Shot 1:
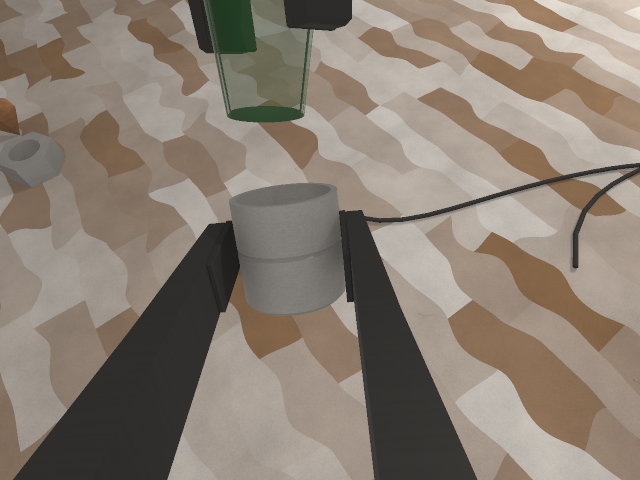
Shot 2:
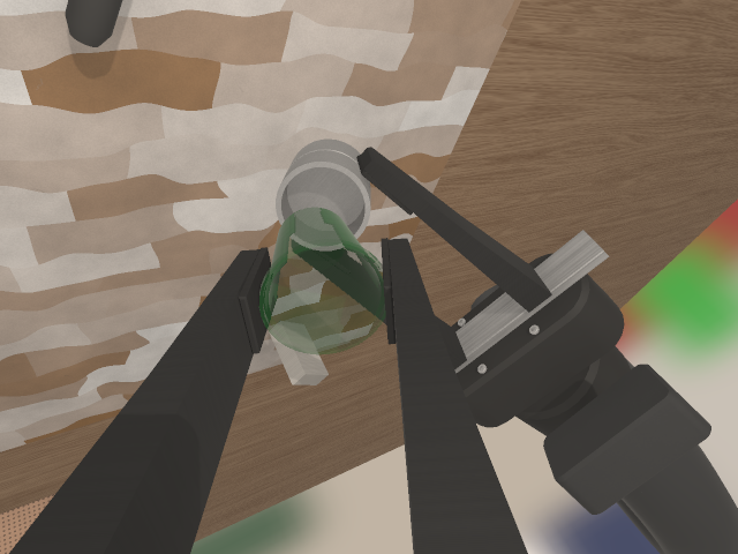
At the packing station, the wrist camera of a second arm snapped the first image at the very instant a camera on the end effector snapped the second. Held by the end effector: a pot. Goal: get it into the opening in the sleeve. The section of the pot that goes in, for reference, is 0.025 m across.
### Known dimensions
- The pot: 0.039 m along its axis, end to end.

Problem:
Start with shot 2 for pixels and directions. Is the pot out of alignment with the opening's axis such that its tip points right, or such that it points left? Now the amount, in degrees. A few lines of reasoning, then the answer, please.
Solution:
Tip at [313, 241]
30 mm back along its center line: [323, 285]
If it were straight, that would be at [303, 284]
The difference has a component of 19.7 px right
At about 3.46 px/mm, that's 19.7 / 3.46 = 5.7 mm
Its tail end leans asin(5.7 / 30) = 11° that way, so its tip points left
So: Left, 11°
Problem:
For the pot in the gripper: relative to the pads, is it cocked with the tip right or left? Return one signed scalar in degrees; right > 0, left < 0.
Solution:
-11
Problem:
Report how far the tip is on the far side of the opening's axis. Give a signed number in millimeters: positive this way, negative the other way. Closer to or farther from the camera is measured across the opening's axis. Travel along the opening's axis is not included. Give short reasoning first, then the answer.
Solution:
Shot 2: tip at [313, 241], opening at [323, 208]
Shot 1: tip at [266, 114], opening at [283, 193]
Let g be the gap along the axis, d the offset away from shot 2's camera, and s the offset to the right in shot 2
s ≈ -0.5 mm
In shot 2 it looks 11.7 mm out along the axis: 0.37 g + 0.93 d = 11.7
In shot 1 it looks 26.0 mm out along the axis: 0.98 g - 0.07 d - 0.18 s = 26.0
Solving: g = 26.6 mm, d = 2.0 mm
So: 2.0
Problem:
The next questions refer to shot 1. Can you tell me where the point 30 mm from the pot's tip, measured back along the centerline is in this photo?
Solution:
[261, 9]
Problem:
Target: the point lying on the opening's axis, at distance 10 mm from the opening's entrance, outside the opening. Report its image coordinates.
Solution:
[279, 164]
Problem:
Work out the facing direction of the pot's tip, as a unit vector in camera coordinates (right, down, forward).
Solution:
[-0.01, 0.90, 0.44]
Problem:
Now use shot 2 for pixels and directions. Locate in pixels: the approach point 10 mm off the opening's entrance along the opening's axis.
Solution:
[320, 218]
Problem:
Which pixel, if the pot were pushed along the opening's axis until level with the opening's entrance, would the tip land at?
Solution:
[320, 212]
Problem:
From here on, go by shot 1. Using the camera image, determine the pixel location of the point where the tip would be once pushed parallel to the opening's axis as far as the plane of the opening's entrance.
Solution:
[277, 194]
